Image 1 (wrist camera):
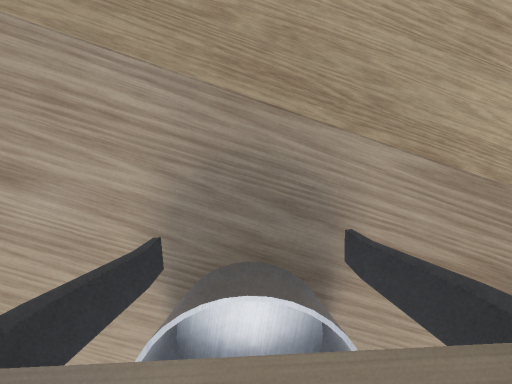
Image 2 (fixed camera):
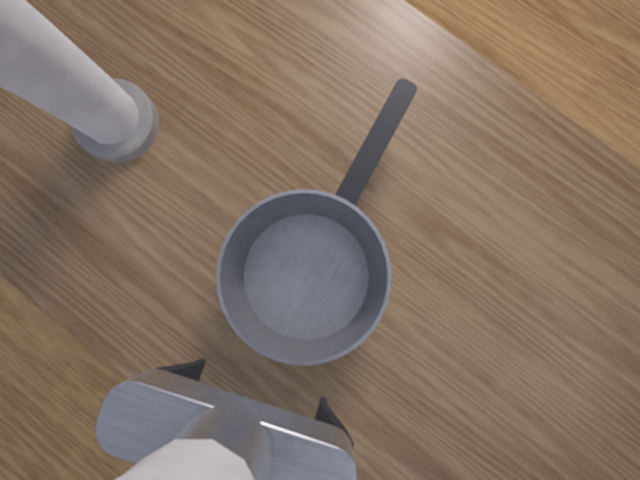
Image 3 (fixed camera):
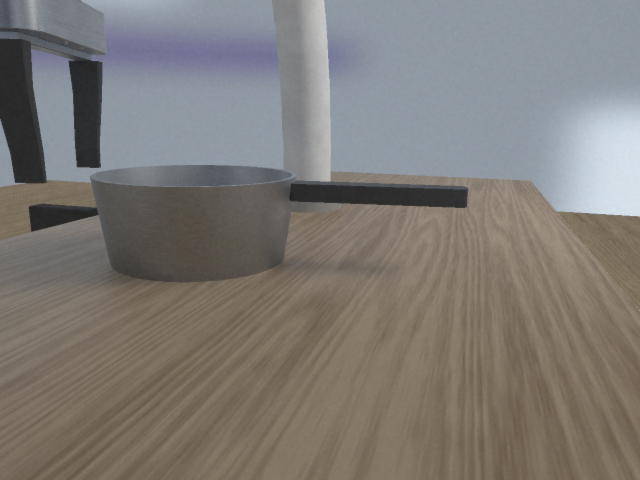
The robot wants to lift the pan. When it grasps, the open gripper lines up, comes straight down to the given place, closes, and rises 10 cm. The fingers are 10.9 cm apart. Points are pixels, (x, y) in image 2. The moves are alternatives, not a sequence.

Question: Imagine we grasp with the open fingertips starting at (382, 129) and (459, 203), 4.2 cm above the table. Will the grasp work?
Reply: No.

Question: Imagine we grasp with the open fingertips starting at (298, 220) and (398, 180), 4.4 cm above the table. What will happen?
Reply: It swings in the fingers, since they grip too far from its center of mass.
